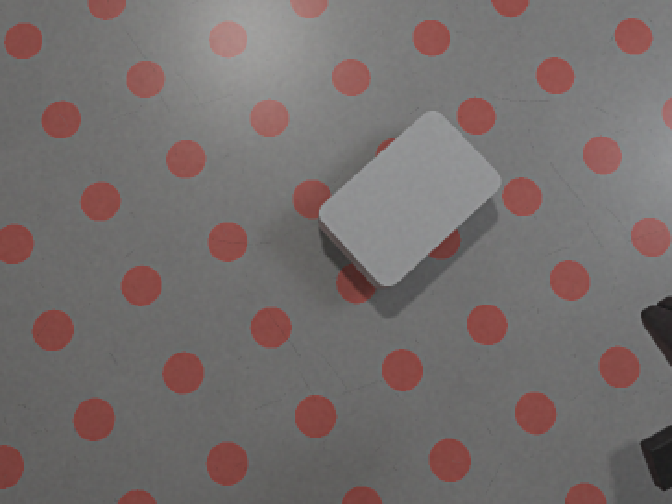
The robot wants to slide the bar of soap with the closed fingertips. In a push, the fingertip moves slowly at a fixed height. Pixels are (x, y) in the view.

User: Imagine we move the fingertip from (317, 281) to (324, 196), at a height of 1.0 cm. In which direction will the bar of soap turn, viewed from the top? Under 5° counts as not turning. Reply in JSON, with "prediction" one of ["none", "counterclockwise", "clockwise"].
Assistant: {"prediction": "clockwise"}
